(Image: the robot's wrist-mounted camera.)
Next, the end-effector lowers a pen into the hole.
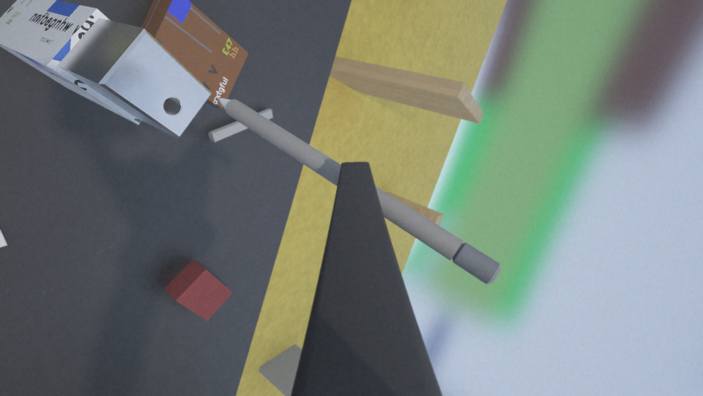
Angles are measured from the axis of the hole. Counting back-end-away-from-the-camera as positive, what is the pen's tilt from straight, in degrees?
6 degrees

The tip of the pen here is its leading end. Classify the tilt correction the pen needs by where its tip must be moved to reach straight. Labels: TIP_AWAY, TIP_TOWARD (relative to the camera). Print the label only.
TIP_AWAY

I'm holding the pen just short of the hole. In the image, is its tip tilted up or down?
Up

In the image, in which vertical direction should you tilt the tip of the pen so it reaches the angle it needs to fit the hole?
Down

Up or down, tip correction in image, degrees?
Down 9°

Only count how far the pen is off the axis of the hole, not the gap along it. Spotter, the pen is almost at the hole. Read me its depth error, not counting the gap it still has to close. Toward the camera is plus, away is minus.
+1.6 mm

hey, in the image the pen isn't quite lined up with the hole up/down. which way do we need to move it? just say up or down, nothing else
down
